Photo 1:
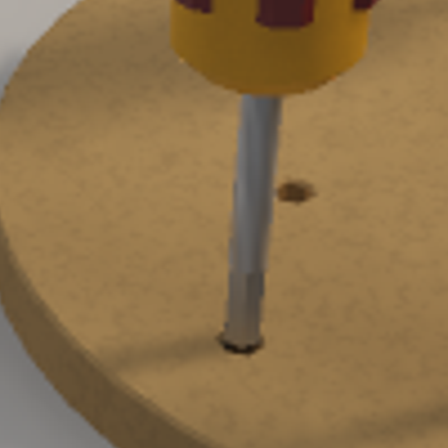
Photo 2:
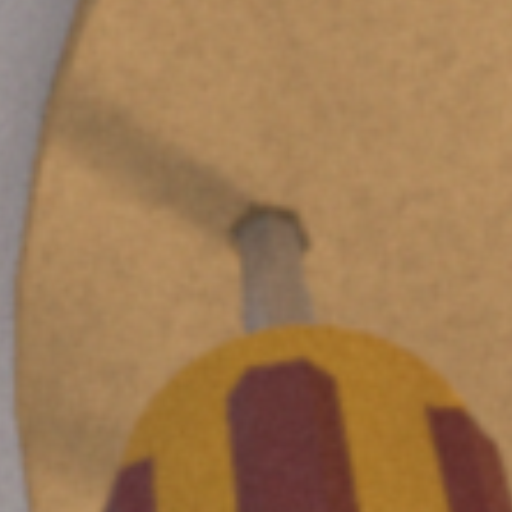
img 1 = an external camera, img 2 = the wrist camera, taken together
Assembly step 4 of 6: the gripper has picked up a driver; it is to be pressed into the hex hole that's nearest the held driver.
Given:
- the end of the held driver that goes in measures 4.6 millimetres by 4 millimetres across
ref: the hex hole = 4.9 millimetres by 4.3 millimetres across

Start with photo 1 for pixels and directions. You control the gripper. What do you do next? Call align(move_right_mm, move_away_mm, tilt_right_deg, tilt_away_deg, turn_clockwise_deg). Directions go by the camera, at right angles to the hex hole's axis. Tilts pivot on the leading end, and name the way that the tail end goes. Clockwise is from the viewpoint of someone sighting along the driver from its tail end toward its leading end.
align(0.0, 0.1, 1, -6, -20)

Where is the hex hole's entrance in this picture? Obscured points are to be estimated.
(241, 340)

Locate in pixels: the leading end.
(241, 338)

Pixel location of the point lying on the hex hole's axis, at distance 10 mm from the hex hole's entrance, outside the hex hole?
(248, 270)

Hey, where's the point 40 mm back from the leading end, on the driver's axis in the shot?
(268, 25)

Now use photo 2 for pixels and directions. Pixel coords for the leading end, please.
(267, 242)

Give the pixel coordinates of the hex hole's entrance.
(269, 239)

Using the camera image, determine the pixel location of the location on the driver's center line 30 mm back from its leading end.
(295, 433)

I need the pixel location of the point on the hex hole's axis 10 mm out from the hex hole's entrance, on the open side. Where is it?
(266, 306)

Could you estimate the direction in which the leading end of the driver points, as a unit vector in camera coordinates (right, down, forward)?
[-0.09, -0.52, 0.85]

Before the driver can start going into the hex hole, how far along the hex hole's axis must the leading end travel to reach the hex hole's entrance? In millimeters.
0.3 mm

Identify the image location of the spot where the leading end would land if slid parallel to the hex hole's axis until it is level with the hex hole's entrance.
(267, 240)

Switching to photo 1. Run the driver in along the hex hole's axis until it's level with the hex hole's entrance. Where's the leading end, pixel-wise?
(241, 341)
